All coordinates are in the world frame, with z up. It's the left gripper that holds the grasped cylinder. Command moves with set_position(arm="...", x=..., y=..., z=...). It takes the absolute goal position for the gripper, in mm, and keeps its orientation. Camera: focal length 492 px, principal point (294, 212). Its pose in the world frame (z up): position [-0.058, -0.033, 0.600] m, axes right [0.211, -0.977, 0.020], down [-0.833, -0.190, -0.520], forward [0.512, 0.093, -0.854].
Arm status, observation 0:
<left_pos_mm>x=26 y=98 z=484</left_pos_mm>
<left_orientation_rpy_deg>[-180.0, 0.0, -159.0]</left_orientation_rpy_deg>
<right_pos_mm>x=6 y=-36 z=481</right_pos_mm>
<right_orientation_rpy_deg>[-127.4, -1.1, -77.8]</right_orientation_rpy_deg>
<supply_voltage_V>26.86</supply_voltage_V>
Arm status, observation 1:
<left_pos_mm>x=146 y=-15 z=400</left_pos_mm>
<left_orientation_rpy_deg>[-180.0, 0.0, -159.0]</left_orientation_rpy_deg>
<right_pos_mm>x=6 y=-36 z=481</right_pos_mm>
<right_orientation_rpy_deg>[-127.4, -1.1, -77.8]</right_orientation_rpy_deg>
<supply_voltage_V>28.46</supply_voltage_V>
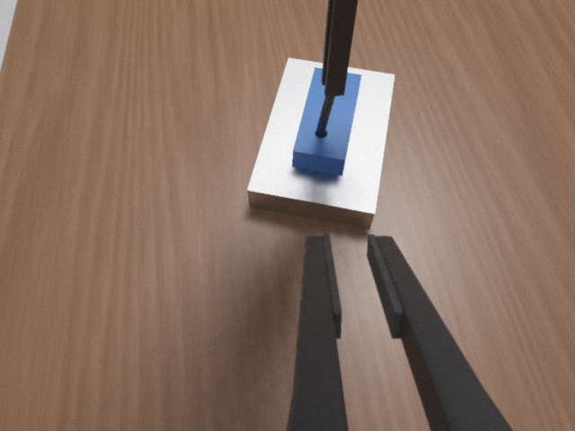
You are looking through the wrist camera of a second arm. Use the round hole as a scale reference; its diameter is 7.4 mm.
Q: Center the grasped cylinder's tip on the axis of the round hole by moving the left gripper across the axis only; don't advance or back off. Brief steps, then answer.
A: Now at x=146 y=-15 z=400
Move by x=0 y=-1 z=0
x: 146 + 0 = 146
y: -15 - 1 = -16
z: 400 + 0 = 400
=> set_position(arm="left", x=146, y=-16, z=400)
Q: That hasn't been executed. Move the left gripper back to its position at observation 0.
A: set_position(arm="left", x=26, y=98, z=484)
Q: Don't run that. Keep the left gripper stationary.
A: set_position(arm="left", x=146, y=-15, z=400)
